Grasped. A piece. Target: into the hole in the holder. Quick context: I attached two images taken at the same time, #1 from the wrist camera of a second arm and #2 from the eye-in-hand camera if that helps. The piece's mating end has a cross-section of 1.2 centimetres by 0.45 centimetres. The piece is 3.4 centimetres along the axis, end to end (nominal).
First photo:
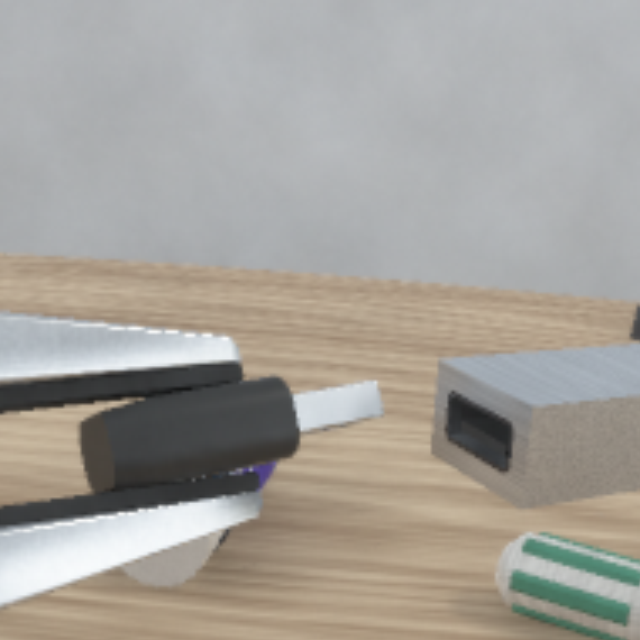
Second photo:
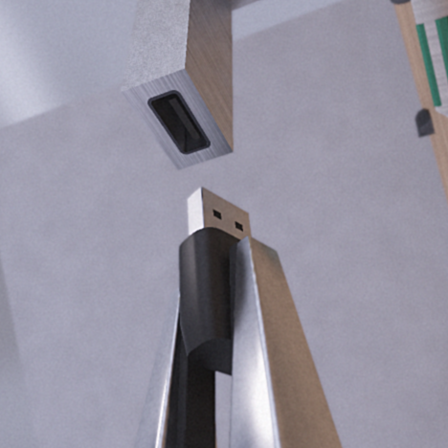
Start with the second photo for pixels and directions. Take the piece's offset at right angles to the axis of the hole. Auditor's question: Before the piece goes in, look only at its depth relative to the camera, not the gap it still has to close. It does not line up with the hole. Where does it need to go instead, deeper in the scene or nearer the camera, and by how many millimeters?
Nearer the camera, 13.0 mm
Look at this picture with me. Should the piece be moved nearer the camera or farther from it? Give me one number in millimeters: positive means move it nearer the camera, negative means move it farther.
+13.0 mm
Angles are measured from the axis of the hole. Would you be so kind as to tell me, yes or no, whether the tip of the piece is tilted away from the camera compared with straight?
Yes
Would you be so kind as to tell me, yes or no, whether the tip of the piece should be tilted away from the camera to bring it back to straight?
No
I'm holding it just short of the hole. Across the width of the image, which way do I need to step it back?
To the left.
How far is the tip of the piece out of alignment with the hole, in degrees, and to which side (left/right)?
3.9 degrees, left
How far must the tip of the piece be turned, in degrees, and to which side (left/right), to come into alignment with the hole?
3.9 degrees, right
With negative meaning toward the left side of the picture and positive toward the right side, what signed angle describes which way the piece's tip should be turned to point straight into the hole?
+3.9°
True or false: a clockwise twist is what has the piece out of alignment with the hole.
False
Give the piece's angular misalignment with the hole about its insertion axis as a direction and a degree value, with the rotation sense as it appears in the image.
anticlockwise 25.2 deg
